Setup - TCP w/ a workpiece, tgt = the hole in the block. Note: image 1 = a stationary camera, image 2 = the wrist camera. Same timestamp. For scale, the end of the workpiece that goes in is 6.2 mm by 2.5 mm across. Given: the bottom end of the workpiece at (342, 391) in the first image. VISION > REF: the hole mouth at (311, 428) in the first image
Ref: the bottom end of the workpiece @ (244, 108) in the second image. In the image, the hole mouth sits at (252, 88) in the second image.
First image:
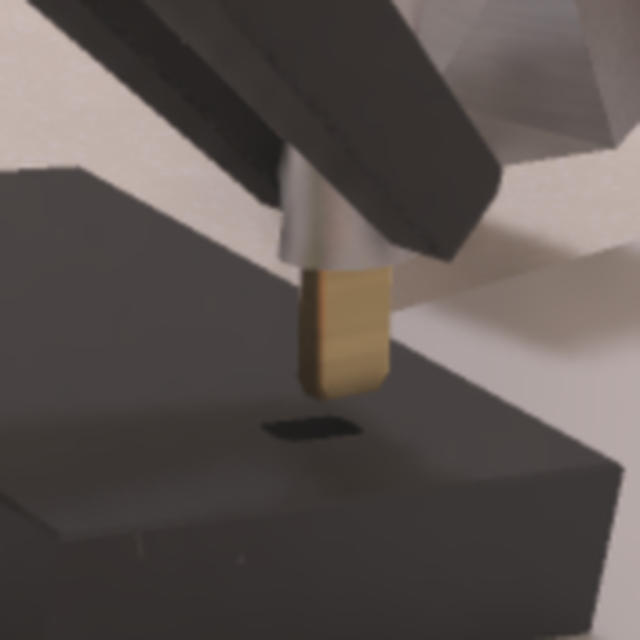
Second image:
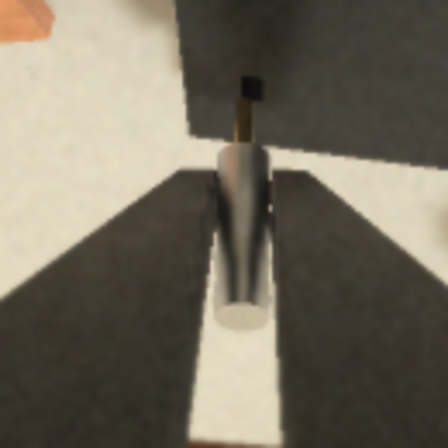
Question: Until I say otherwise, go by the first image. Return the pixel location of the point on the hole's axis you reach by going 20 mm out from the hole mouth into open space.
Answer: (363, 129)
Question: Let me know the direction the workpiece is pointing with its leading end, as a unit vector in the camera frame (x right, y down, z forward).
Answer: [0.00, 0.94, 0.34]
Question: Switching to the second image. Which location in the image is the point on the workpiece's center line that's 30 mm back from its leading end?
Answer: (242, 294)
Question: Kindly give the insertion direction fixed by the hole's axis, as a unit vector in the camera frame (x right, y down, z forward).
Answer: [0.18, -0.81, 0.56]
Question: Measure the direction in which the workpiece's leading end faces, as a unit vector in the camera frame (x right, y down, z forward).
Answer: [0.05, -0.78, 0.63]
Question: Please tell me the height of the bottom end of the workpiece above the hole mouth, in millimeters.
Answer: 2.7 mm
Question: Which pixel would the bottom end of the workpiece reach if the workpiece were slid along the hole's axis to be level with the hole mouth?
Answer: (246, 92)
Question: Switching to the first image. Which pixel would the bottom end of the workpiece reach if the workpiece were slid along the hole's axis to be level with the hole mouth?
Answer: (335, 431)
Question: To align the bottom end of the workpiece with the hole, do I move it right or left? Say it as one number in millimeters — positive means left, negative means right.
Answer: 1.6
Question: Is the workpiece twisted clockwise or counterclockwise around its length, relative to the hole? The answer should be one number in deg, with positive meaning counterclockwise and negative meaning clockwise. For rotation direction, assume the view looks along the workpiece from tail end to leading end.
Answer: 0
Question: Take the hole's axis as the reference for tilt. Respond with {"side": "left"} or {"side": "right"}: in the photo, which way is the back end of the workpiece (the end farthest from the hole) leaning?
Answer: {"side": "left"}
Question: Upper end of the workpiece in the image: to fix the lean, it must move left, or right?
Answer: right
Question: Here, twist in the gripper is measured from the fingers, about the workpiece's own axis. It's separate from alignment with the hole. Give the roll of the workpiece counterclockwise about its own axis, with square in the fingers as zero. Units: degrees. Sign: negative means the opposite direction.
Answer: 0
